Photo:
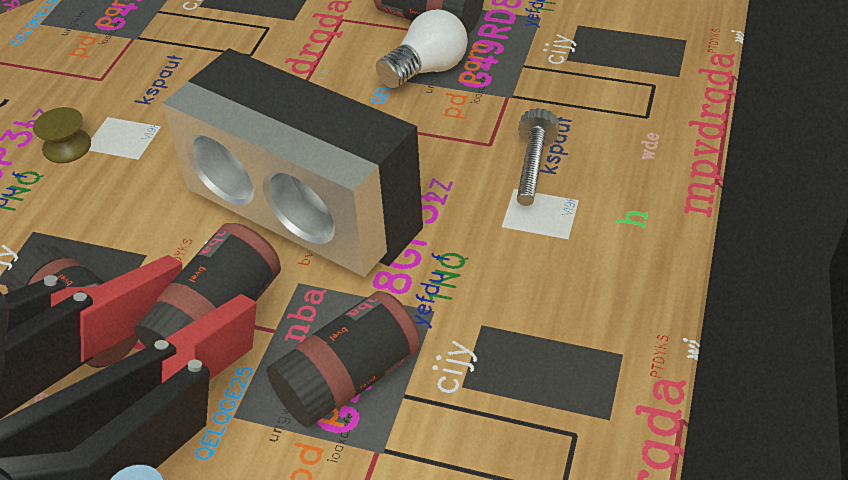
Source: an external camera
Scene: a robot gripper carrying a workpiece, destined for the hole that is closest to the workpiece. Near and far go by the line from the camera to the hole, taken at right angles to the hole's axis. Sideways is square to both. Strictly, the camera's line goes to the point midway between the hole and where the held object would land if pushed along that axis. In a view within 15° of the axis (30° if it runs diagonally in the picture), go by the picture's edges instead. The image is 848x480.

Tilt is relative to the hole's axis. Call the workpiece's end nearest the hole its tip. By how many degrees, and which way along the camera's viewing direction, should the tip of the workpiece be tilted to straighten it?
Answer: 3° away from the camera
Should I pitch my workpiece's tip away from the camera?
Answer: Yes.
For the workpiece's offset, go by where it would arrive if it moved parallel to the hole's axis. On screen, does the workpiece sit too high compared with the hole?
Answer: Yes
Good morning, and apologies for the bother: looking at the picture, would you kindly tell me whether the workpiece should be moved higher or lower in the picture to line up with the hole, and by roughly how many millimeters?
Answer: Lower, by 1.9 mm
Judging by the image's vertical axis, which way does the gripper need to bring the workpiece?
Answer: Down
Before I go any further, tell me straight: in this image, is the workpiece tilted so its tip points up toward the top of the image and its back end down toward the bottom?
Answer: Yes
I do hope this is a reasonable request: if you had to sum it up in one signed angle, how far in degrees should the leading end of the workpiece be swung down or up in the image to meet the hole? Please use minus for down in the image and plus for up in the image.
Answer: -4°
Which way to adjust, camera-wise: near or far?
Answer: Far.
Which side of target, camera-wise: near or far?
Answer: Near.
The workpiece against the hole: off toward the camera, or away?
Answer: toward the camera
